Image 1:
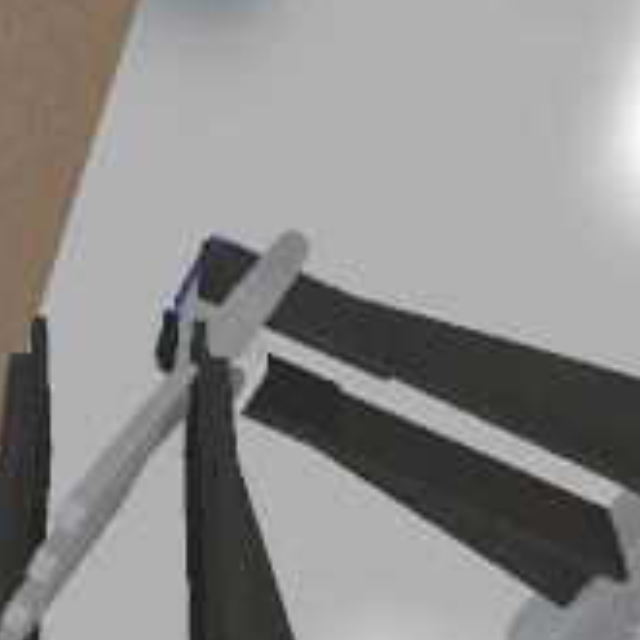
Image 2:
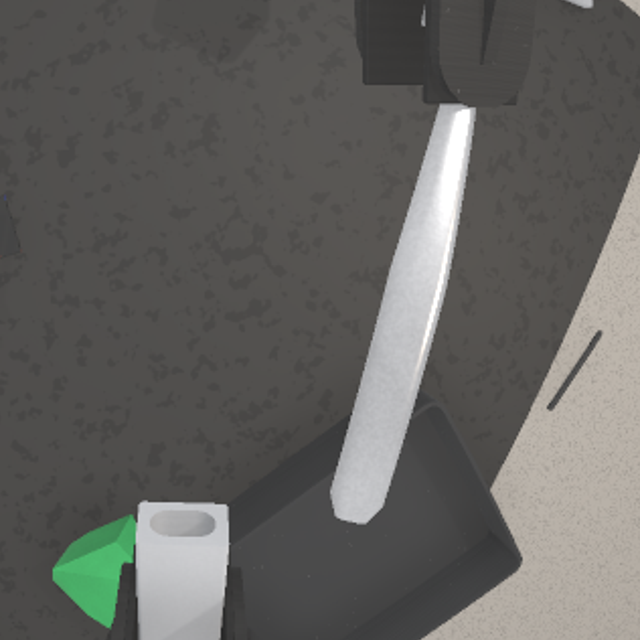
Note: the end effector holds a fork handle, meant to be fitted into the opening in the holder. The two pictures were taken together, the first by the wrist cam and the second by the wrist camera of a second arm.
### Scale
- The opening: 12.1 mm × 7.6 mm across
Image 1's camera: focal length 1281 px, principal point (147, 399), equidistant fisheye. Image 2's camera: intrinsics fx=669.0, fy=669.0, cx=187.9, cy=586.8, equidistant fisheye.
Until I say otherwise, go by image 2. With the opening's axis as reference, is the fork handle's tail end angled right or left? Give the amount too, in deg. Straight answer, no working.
right, 6 degrees
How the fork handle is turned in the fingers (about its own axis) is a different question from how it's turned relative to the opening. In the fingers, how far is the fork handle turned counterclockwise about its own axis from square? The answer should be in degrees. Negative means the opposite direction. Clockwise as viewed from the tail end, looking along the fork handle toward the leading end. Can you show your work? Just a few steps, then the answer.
Across its leading end, its midline runs from (335, 515) to (365, 521)
Square in the fingers, that would run from (338, 518) to (362, 518)
So it's rolled about 26° clockwise
So: -26
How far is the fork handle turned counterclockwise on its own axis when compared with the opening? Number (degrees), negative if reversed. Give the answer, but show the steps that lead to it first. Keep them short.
Across its leading end, its midline runs from (335, 515) to (365, 521)
Matched to the opening, that would run from (335, 515) to (365, 521)
So it's rolled about 0°
So: 0
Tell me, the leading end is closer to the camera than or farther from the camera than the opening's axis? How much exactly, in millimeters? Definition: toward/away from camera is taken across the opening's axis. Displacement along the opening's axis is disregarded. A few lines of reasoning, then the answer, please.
Image 2: leading end at (350, 518), opening at (182, 523)
Image 1: leading end at (290, 254), opening at (219, 388)
Let g be the gap along the axis, d the offset away from image 2's camera, and s the offset to the right in image 2
s ≈ 30.7 mm
In image 2 it looks 2.1 mm out along the axis: 0.77 g + 0.63 d - 0.1 s = 2.1
In image 1 it looks -23.5 mm out along the axis: 0.57 g - 0.47 d - 0.68 s = -23.5
Solving: g = 1.1 mm, d = 6.9 mm
So: farther, 6.9 mm
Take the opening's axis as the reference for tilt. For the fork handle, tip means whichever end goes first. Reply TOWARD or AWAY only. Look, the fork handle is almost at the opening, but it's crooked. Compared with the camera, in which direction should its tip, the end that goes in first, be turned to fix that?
AWAY
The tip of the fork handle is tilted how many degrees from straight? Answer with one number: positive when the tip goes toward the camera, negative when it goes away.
+19°
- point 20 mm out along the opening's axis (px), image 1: (218, 454)
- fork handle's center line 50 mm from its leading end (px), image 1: (232, 328)
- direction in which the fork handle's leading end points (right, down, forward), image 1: [0.26, -0.31, 0.91]
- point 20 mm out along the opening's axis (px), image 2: (185, 429)
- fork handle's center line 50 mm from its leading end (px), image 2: (423, 257)
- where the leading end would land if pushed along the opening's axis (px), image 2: (349, 522)
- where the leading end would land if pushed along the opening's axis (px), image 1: (289, 251)
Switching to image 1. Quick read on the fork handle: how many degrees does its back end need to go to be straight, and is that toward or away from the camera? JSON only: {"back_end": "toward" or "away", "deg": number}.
{"back_end": "away", "deg": 17}
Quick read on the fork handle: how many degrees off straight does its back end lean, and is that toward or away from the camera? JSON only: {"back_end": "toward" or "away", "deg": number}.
{"back_end": "toward", "deg": 17}
